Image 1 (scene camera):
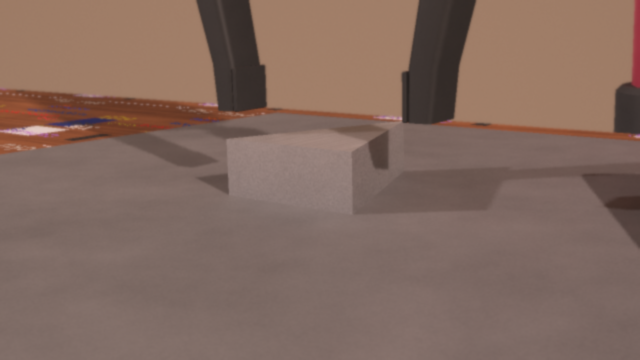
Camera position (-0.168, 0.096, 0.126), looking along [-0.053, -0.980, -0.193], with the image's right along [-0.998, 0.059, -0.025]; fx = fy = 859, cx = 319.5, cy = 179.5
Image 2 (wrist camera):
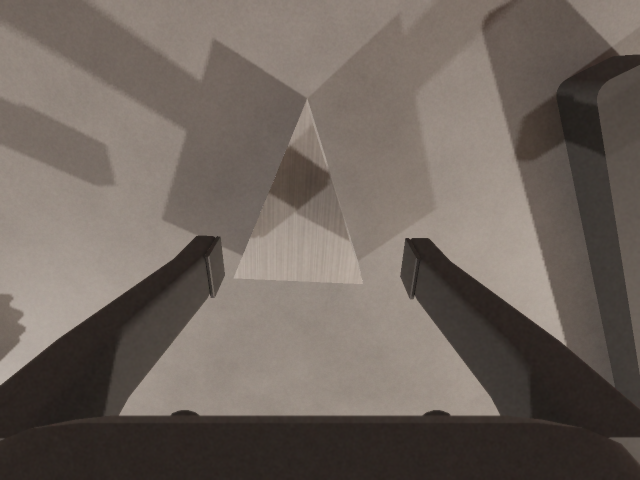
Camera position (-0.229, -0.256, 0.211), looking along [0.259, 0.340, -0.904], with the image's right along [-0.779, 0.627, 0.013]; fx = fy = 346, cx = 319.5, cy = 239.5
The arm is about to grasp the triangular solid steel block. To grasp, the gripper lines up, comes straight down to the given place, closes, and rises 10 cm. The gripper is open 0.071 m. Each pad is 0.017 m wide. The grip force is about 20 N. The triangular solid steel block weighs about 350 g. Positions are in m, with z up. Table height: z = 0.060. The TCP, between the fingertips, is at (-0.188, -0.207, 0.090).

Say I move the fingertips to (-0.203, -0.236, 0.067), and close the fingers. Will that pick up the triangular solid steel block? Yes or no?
Yes
